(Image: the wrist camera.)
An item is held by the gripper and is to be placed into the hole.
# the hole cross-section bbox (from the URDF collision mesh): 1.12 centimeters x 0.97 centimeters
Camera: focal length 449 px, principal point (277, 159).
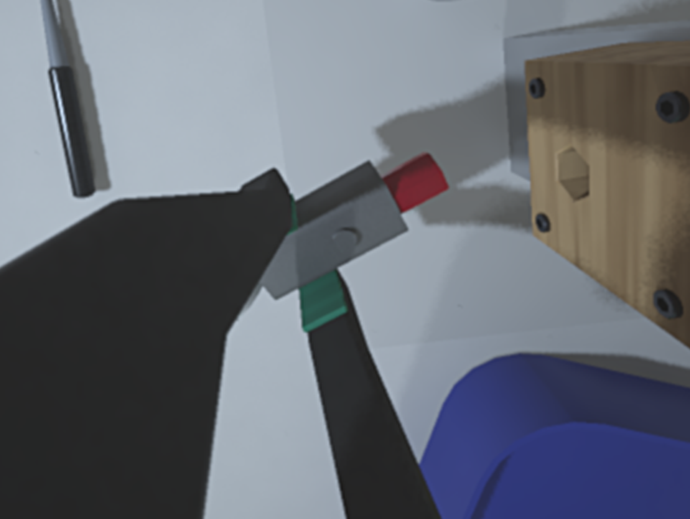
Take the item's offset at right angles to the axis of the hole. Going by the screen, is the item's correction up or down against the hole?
The correction is down on the screen.
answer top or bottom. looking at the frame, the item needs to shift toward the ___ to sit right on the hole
bottom
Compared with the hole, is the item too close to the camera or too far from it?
Too far
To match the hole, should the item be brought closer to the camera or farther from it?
Closer
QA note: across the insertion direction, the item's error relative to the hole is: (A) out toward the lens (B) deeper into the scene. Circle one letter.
B
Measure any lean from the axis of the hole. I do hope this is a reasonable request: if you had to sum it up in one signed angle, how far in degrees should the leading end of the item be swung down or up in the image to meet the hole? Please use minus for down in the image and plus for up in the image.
-19°
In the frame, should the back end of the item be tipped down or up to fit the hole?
up
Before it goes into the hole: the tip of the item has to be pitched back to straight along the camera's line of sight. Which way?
Away from the lens
